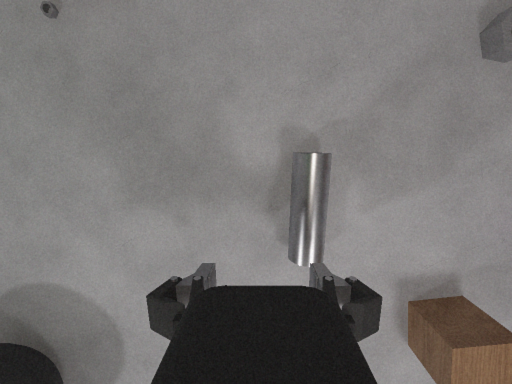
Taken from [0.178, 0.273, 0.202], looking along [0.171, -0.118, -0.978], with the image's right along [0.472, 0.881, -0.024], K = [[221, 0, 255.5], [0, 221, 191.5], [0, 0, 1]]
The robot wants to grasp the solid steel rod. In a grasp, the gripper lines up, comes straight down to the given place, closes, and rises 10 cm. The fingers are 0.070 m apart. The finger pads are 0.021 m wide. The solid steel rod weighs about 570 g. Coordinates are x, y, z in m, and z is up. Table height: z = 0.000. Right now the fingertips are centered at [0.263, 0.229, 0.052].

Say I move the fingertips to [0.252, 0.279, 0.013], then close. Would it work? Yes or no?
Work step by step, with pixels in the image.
Open fingertips: [267, 217] and [346, 216]
Their height above the table: 0.013 m
Way in: clear.
The fingers overlap it by 0.019 m from their tips.
Width at the pads: 0.031 m
Once gripped, the pads press on it head-on.
Weight: about 570 g
Center of mass: [308, 207], 0.009 m horizontally from the middle of where it's gripped
The pads can hold that.
Answer: Yes

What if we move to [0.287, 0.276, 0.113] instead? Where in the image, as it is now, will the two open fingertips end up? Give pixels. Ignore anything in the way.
[301, 345] and [449, 347]

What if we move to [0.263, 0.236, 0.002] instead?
[233, 242] and [305, 242]
